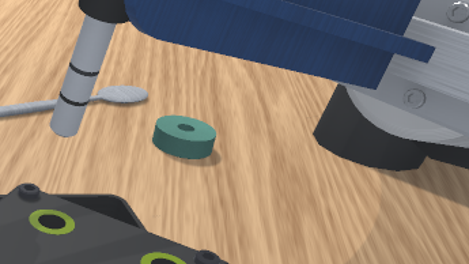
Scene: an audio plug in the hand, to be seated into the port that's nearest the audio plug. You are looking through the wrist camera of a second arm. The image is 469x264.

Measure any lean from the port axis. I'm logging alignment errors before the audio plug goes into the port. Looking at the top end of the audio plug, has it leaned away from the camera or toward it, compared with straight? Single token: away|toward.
toward
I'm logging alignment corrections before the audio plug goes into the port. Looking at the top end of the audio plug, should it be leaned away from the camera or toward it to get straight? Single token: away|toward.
away
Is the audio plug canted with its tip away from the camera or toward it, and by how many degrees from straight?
Tip away from the camera, 9°
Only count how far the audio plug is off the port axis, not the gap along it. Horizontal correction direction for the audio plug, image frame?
right
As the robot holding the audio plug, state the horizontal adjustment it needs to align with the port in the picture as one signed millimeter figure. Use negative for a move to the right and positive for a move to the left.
-1 mm
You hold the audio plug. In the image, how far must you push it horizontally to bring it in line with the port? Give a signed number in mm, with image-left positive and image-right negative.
-1 mm
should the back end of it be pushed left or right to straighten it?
left
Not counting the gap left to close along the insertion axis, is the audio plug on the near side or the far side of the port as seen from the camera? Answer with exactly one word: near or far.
near
